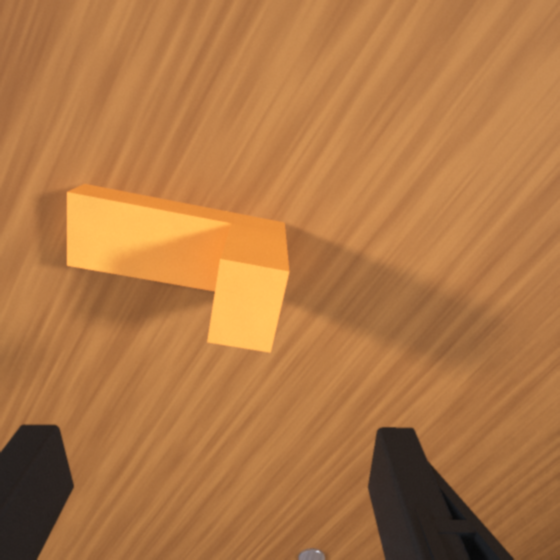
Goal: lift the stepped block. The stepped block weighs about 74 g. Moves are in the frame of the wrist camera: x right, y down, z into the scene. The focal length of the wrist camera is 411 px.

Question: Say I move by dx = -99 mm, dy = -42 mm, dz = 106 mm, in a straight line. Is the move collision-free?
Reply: No
